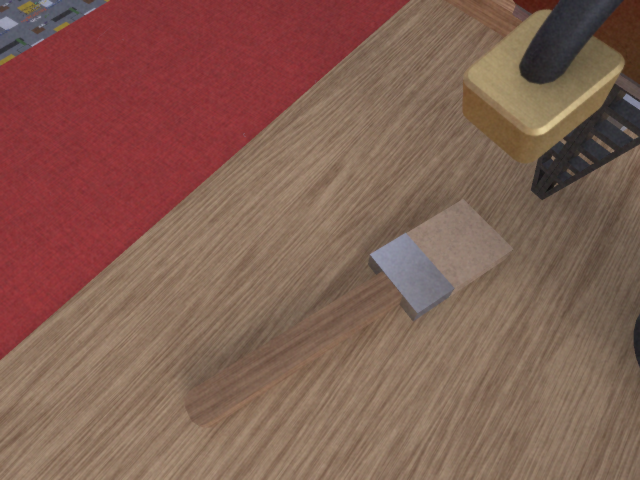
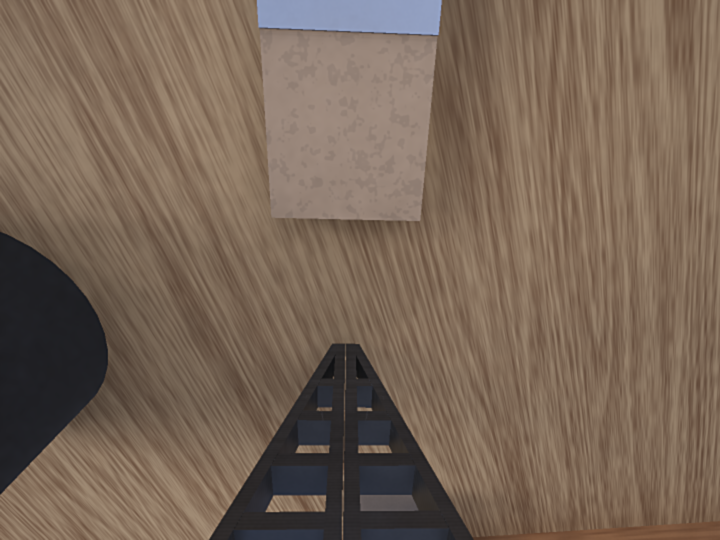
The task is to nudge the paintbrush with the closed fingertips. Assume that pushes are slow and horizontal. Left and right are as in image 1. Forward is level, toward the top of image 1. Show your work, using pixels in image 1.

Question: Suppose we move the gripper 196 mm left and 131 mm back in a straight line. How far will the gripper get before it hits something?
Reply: Path of the gripper's tip: (540, 192) to (206, 413)
Height above the table: 4 mm to 4 mm
After 46 mm, a finger hits the paintbrush at (487, 223).
Answer: About 46 mm
